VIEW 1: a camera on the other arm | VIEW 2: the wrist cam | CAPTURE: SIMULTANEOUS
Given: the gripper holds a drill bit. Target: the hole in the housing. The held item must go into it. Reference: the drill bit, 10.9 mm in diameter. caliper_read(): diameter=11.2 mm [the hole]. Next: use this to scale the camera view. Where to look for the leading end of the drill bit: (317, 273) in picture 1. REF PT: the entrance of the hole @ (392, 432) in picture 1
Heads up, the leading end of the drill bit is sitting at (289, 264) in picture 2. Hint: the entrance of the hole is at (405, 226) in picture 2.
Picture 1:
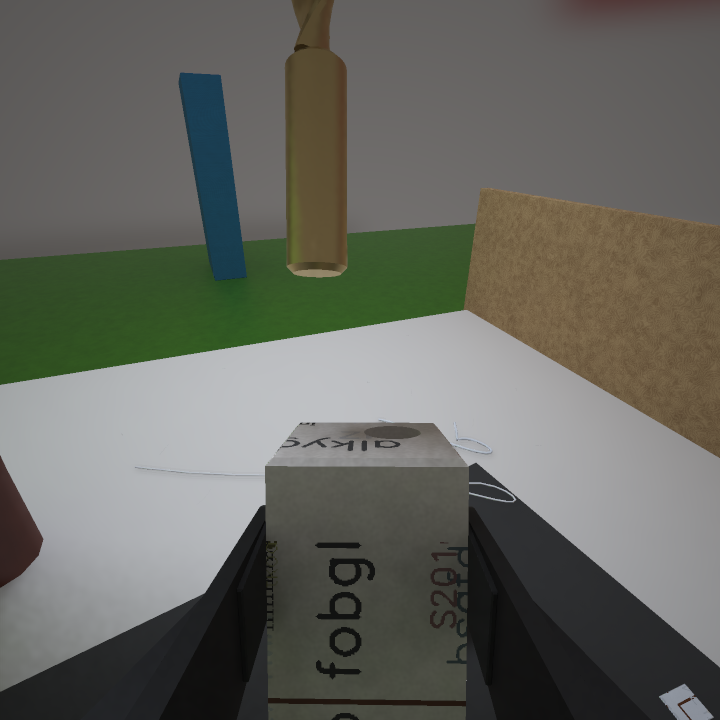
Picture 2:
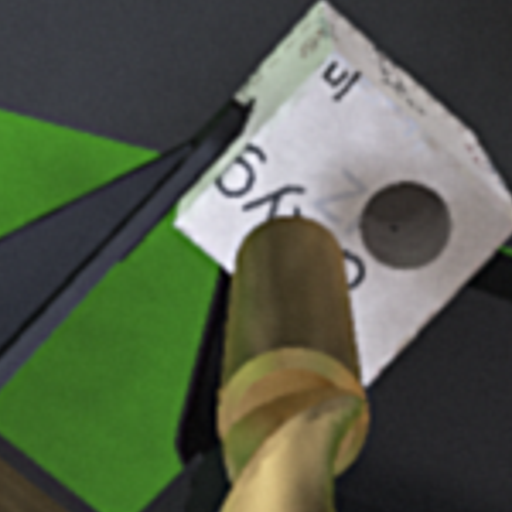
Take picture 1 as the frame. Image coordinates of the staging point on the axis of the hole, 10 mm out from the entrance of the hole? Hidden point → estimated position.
(392, 381)
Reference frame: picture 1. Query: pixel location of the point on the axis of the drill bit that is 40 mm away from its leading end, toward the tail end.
(315, 43)
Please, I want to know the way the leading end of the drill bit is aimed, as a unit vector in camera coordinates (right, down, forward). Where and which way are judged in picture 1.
[0.00, 1.00, 0.05]
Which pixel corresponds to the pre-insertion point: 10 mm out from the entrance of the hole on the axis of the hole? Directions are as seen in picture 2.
(413, 251)
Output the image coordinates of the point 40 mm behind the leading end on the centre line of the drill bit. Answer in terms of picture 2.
(294, 446)
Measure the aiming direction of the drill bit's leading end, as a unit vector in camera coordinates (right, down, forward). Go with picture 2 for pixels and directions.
[-0.02, -0.20, 0.98]
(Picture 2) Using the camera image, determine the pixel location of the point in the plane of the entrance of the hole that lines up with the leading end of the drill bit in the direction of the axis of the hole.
(287, 184)
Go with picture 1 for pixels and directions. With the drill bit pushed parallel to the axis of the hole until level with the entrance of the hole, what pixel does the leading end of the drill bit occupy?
(318, 438)
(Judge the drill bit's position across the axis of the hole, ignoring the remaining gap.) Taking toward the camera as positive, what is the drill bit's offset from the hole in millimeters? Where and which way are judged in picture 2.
7.6 mm
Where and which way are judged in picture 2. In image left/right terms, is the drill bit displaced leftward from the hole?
Yes
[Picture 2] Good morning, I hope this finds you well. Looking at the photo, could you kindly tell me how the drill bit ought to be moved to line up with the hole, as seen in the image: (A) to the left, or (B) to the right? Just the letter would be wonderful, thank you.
B
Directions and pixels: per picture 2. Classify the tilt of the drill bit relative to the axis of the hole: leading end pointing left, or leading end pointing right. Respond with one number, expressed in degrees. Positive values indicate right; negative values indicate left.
0.0
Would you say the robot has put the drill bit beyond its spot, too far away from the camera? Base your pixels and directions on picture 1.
No
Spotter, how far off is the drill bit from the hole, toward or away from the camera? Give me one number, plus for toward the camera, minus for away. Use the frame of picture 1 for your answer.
+5.2 mm
